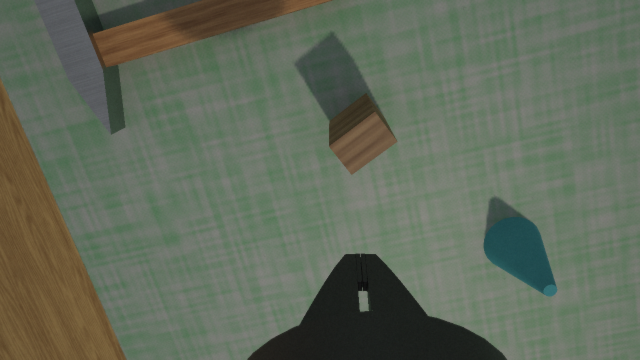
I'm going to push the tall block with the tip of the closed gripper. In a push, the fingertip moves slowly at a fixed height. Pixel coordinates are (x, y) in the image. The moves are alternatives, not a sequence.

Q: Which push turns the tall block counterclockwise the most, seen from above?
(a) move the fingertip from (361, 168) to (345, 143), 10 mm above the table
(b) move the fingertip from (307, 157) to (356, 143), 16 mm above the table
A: (b)
